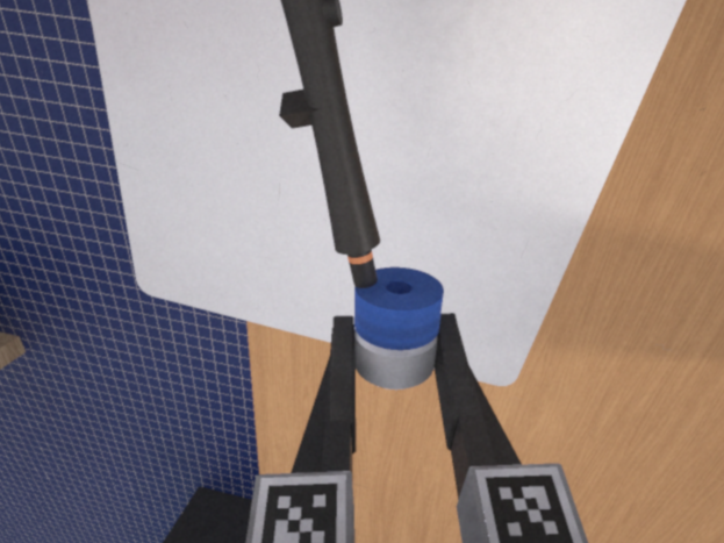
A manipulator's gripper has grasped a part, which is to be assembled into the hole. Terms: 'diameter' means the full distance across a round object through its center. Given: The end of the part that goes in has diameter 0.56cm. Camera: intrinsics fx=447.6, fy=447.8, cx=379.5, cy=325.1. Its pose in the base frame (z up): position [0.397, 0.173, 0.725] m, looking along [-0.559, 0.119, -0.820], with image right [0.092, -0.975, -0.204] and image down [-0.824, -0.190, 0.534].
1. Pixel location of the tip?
[365, 282]
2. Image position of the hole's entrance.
[399, 286]
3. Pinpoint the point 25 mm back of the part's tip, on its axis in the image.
[342, 172]
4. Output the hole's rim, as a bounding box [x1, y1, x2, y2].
[385, 280, 412, 293]
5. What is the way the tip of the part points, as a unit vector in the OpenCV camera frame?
[0.17, 0.82, 0.54]
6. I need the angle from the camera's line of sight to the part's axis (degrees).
63
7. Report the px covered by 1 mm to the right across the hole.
4.4
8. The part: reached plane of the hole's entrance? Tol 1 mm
yes
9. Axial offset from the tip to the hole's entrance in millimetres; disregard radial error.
0.7 mm
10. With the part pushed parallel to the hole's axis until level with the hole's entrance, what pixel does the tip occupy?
[365, 285]
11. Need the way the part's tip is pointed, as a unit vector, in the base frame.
[-0.97, -0.26, -0.04]
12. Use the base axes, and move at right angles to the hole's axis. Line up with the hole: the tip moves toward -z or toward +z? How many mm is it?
1.3 mm -z
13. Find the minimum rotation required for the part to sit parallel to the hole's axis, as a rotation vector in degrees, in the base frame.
[0, 2, -12]
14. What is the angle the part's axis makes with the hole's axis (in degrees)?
12
